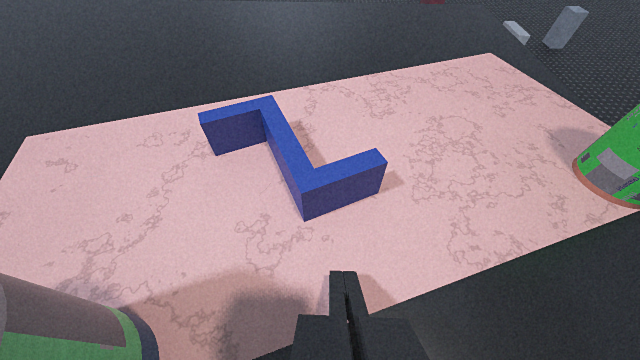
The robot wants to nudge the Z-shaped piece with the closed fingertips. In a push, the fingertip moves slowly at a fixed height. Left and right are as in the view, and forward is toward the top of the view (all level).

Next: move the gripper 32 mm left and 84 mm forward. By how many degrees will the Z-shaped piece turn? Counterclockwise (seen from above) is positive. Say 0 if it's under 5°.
0
